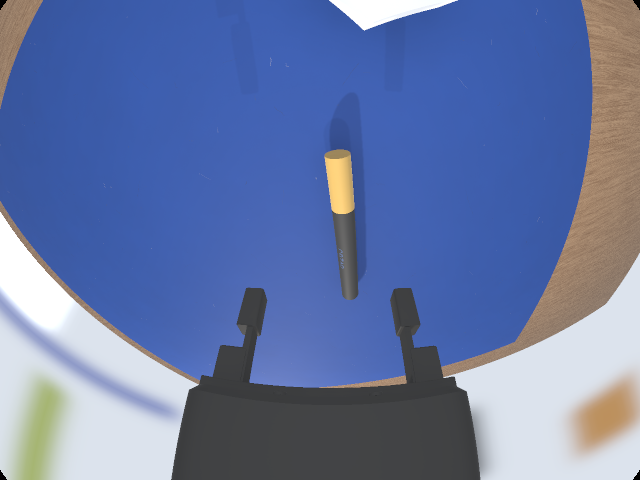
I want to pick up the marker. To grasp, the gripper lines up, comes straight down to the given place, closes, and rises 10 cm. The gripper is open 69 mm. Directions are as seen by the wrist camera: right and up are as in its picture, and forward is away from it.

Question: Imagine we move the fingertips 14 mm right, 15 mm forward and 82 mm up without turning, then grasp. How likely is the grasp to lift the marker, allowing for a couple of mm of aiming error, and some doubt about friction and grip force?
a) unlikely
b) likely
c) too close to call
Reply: c
